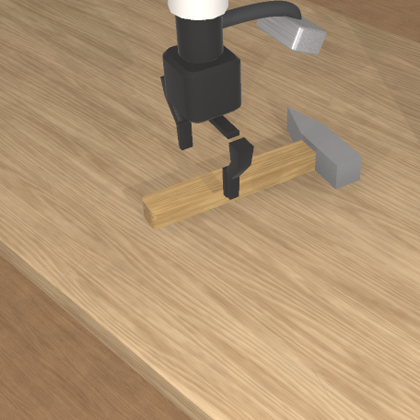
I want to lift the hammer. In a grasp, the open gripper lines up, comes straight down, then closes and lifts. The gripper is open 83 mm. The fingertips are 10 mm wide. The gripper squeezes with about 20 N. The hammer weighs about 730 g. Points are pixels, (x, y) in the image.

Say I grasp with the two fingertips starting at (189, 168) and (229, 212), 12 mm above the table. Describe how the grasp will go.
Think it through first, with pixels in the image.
Way in: clear.
The fingers overlap it by 10 mm from their tips.
Width at the pads: 27 mm
Once gripped, the pads press on it head-on.
Weight: about 730 g
Center of mass: (314, 152), 123 mm horizontally from the middle of where it's gripped
That's more twist than the pads can resist.
Answer: It swings in the fingers, since they grip too far from its center of mass.
